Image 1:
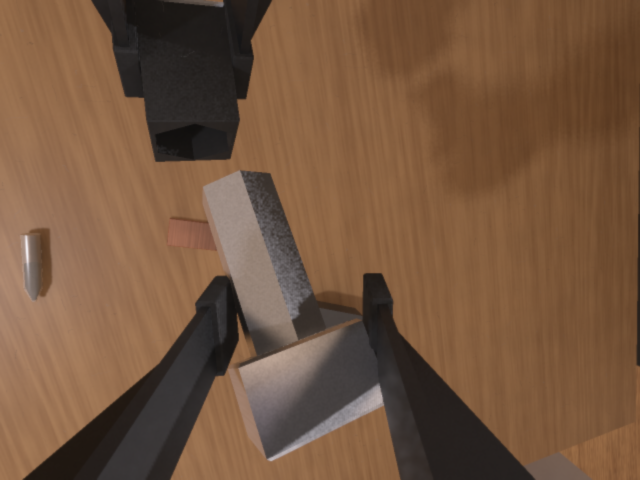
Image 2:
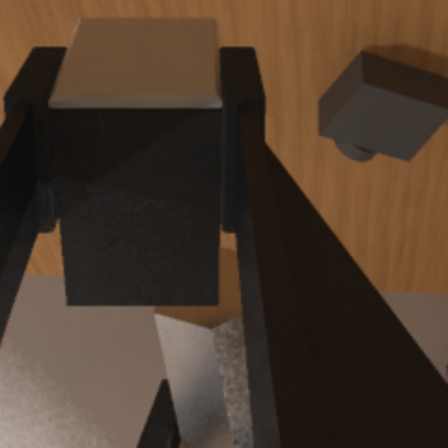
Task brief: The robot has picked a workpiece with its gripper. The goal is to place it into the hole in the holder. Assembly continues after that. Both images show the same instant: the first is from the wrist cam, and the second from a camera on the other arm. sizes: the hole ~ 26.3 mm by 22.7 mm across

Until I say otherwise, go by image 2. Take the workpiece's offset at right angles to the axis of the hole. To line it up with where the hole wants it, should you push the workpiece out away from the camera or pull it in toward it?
Pull in

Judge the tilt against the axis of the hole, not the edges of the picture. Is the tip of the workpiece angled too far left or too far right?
Too far left

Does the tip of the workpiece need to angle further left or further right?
Further right

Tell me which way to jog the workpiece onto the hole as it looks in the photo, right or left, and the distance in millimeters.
Left, 12.0 millimeters

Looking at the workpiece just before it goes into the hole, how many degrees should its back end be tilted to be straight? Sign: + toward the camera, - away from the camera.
-6.5°
